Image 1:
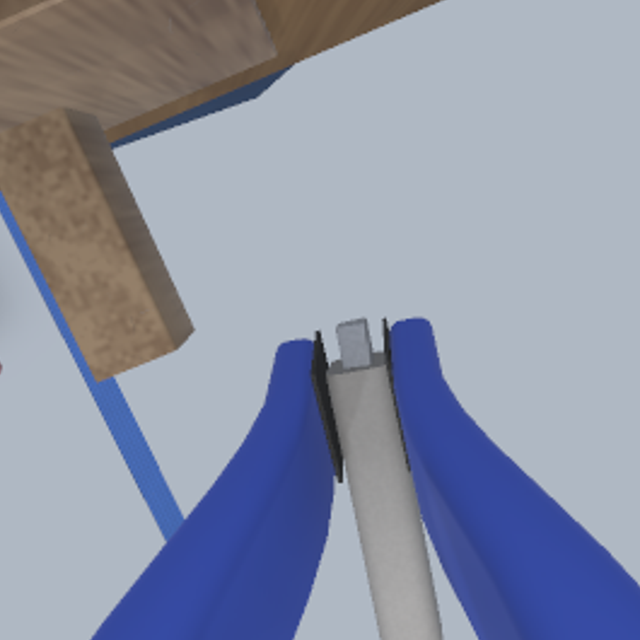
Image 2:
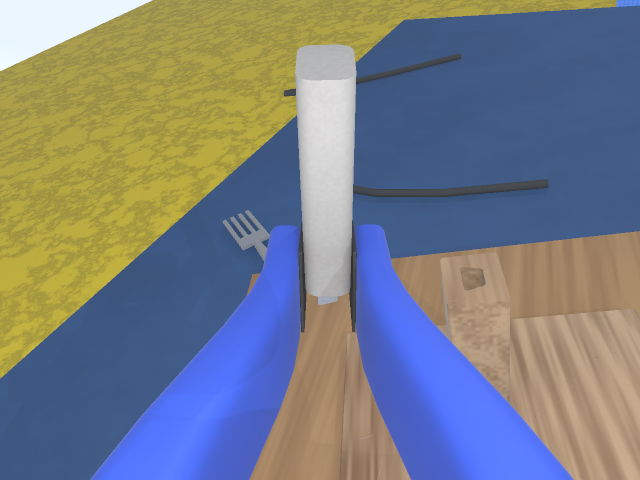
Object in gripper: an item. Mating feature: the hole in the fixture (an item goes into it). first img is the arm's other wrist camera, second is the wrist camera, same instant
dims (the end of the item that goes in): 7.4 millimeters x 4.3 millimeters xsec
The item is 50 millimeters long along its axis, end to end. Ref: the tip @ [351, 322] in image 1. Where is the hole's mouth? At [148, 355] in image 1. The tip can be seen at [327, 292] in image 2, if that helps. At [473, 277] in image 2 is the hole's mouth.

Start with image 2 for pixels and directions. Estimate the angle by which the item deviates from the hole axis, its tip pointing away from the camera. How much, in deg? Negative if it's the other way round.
4.4
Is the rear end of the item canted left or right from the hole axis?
Right
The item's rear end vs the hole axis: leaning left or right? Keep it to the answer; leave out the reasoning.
Right
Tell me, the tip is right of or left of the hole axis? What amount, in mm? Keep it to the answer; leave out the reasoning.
31.1 mm left
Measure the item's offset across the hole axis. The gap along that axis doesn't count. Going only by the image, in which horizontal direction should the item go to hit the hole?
Rightward
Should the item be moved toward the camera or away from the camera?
away from the camera
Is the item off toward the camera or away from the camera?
toward the camera
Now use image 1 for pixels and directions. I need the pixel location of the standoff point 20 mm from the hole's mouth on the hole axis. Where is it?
[203, 469]
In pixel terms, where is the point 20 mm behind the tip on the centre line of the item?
[377, 455]
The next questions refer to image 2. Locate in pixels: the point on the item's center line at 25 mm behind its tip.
[326, 197]
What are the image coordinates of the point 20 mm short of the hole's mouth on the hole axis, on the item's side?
[469, 201]
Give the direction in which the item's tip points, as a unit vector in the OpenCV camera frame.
[0.02, 0.75, 0.66]
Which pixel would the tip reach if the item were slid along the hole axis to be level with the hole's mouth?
[333, 312]
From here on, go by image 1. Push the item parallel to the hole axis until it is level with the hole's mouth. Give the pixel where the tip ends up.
[335, 284]
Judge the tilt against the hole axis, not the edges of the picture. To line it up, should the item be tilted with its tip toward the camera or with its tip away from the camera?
Tilt it 1.6° with its tip toward the camera.
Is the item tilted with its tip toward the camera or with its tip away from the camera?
It's tilted 1.6° with its tip away from the camera.
